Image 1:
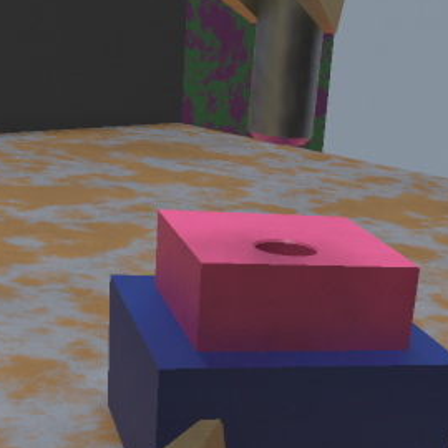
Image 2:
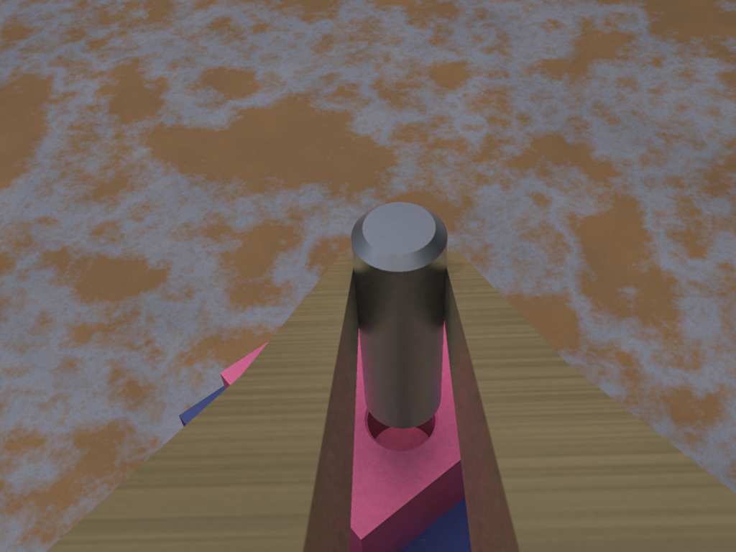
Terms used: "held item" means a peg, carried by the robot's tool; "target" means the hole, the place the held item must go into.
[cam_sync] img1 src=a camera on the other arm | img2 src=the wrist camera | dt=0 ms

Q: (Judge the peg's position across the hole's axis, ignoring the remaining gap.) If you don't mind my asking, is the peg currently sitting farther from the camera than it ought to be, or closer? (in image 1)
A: closer
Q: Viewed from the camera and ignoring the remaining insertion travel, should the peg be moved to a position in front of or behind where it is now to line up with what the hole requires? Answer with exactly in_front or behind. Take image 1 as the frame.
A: behind
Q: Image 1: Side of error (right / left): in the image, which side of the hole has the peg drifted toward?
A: Left
